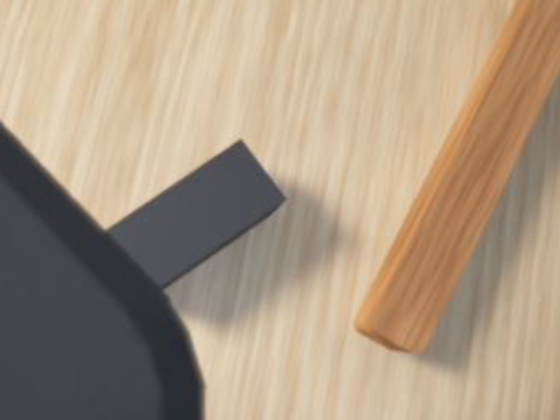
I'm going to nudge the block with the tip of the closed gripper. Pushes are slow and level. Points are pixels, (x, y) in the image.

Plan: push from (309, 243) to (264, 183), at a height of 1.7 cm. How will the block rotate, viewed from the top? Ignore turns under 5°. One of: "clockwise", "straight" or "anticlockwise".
anticlockwise
